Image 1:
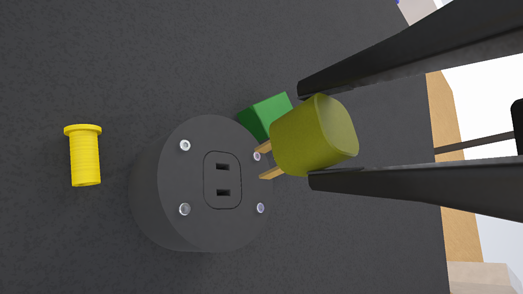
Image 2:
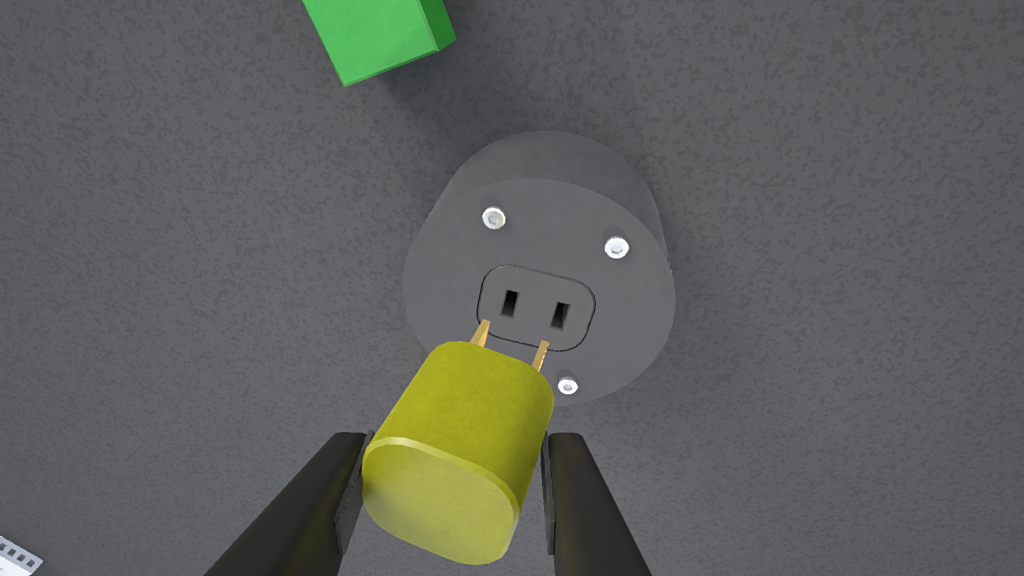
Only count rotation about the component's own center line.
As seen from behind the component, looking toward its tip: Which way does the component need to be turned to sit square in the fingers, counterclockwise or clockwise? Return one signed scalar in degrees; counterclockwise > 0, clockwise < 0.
12
